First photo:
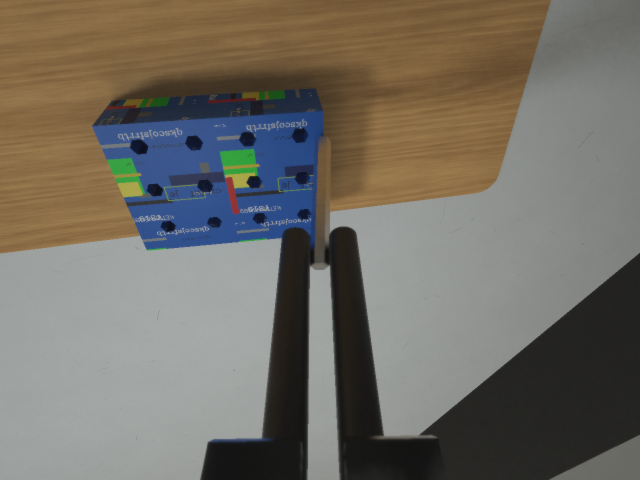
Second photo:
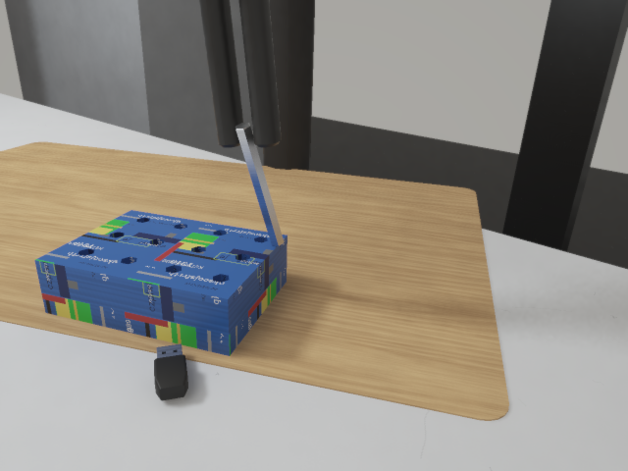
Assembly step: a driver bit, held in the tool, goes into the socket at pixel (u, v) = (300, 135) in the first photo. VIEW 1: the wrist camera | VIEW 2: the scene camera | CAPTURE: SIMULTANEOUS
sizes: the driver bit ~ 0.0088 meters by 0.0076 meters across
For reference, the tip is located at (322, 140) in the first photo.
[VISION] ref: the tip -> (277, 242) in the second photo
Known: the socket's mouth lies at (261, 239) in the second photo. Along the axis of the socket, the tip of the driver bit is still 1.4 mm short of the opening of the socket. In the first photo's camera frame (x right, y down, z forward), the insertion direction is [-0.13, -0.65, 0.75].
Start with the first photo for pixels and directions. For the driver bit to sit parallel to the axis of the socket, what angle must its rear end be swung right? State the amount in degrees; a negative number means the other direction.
11

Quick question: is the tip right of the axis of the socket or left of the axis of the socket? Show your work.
Tip at (322, 140), socket at (300, 135)
Gap along the axis ≈ 1.4 mm
Pushed straight in, it lands at (322, 139)
Its miss has a component of 20.9 px right
Scale that way ≈ 1.84 px/mm
Offset = 20.9 / 1.84 = 11.4 mm
=> Right

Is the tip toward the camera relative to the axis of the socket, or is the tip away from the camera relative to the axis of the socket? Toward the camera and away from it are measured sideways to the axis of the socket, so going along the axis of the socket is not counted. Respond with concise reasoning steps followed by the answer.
The first photo: tip at (322, 140), socket at (300, 135)
The second photo: tip at (277, 242), socket at (261, 239)
Let g be the gap along the axis, d the offset away from the first photo's camera, and s the offset to the right in the first photo
s ≈ 11.3 mm
In the first photo it looks 5.0 mm out along the axis: 0.44 g + 0.9 d - 0.06 s = 5.0
In the second photo it looks -1.9 mm out along the axis: 0.91 g - 0.4 d - 0.09 s = -1.9
Solving: g = 1.5 mm, d = 5.6 mm
=> Away

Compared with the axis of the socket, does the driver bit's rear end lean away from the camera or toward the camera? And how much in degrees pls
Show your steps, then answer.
Tip at (322, 140)
50 mm back along its center line: (320, 215)
If it were straight, that would be at (337, 192)
The difference has a component of 22.3 px away from the camera
At about 1.75 px/mm, that's 22.3 / 1.75 = 12.7 mm
Its rear end leans asin(12.7 / 50) = 15° that way, so its tip points toward the camera
=> Away, 15 deg
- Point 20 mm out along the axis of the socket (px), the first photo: (303, 153)
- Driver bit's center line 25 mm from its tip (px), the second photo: (267, 209)
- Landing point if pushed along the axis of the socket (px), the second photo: (277, 244)

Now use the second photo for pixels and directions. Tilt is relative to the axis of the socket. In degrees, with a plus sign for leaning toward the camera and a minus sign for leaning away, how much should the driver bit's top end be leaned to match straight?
-13°
